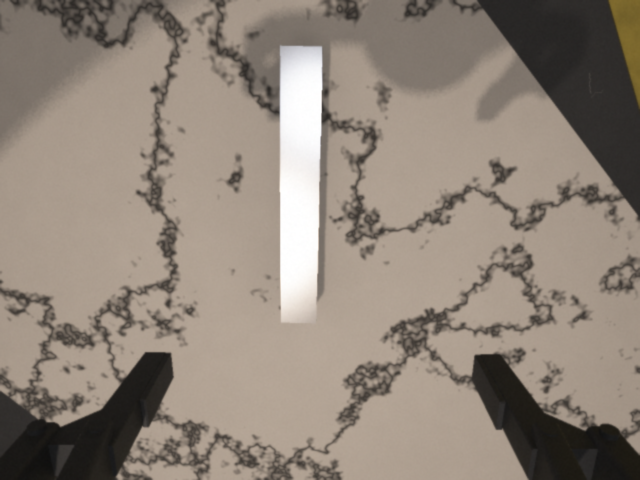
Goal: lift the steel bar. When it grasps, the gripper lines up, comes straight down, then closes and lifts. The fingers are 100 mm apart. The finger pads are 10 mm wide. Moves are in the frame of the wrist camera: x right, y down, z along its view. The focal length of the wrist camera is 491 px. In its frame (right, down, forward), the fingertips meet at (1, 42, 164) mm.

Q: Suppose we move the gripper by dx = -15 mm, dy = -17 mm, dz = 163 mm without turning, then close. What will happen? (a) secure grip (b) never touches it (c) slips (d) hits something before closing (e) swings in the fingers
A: e

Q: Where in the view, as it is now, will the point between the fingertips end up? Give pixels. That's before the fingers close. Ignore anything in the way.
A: (299, 277)

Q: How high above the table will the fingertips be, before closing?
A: 20 mm

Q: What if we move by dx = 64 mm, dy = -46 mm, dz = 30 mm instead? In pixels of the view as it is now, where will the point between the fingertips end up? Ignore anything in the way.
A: (483, 229)

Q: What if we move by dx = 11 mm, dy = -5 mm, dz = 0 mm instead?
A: (354, 349)

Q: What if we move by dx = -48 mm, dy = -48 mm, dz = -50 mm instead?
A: (117, 212)

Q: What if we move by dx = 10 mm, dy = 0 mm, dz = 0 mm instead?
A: (352, 365)

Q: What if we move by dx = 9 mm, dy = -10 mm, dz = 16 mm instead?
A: (347, 327)

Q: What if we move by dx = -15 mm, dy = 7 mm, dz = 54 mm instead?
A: (288, 350)

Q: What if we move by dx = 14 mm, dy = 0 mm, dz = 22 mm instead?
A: (359, 351)

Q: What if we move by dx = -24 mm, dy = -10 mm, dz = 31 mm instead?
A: (262, 320)
